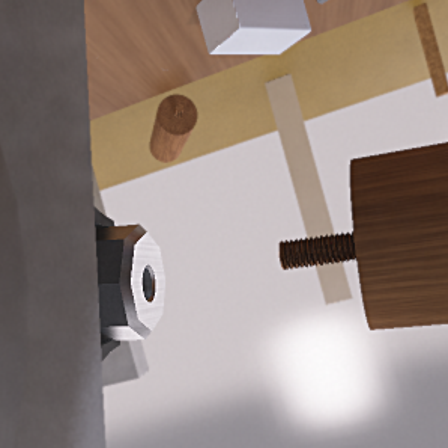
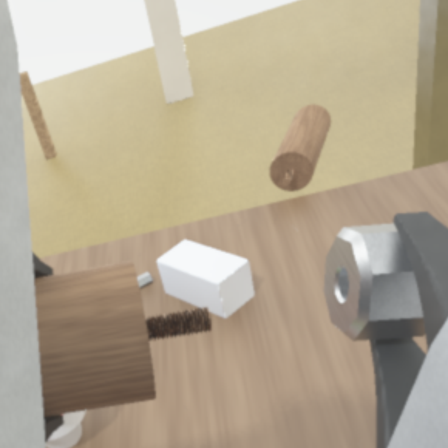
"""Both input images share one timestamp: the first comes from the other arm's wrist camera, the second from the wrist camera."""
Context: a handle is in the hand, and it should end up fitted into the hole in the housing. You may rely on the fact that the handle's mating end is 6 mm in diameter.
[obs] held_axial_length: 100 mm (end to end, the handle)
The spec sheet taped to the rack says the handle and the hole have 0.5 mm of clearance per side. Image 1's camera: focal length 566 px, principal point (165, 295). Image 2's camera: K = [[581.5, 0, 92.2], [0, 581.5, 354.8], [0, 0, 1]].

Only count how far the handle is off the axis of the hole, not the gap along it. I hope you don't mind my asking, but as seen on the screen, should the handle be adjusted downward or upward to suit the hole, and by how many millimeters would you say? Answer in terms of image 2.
Upward, 5.7 mm
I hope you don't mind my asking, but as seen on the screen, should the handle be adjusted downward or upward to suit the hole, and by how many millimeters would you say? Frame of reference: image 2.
Upward, 5.7 mm
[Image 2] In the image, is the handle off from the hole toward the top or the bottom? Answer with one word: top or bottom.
bottom
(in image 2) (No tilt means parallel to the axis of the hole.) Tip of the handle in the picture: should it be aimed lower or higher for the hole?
lower
